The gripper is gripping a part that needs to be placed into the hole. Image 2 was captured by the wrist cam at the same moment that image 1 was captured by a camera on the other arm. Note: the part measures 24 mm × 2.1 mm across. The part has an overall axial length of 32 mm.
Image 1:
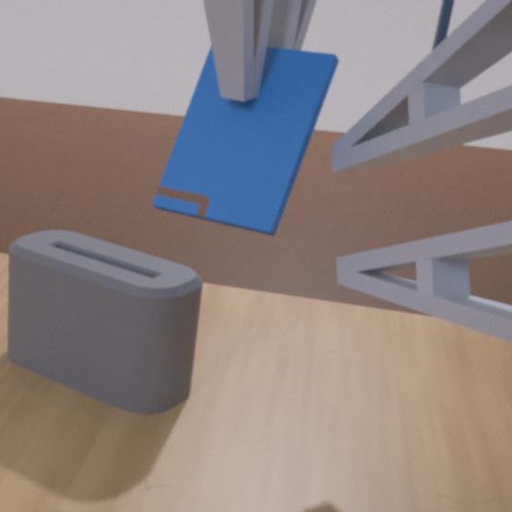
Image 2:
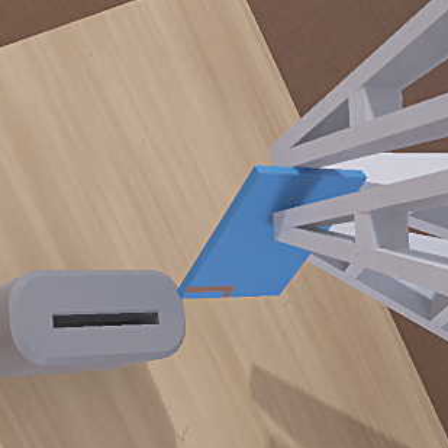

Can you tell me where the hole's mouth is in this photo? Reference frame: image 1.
(103, 258)
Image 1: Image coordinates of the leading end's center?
(210, 220)
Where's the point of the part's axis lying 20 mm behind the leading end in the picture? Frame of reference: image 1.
(250, 113)
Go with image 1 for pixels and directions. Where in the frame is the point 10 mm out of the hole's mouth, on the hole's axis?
(106, 207)
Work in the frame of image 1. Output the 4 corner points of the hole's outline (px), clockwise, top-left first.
(50, 244), (59, 242), (159, 273), (151, 276)
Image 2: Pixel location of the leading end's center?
(228, 294)
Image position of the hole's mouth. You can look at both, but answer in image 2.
(109, 319)
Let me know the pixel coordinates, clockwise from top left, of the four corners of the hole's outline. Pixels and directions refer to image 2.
(53, 314), (159, 311), (160, 323), (55, 327)
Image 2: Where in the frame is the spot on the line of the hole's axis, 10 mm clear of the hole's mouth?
(135, 311)
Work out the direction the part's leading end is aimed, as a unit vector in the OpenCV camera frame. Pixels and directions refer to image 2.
[-0.32, 0.62, 0.71]
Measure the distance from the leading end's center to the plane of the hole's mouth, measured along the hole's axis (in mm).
11.9
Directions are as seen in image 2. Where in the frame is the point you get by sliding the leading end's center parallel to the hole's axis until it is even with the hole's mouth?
(193, 304)
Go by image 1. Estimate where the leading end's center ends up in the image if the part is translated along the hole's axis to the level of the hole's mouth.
(203, 284)
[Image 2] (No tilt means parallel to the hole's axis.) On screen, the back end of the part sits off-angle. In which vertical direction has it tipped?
Up
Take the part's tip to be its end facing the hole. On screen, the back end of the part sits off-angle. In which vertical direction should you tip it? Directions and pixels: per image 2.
Down
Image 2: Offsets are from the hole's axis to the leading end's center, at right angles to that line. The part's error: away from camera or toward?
Away from the camera.
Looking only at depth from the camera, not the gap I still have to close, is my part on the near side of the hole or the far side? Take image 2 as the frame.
It's on the far side.
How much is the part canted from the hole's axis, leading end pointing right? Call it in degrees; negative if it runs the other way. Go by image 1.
-15
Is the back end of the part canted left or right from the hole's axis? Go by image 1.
Right
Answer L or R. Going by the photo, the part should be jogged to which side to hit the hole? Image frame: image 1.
L
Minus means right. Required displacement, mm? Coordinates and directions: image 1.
18.8 mm
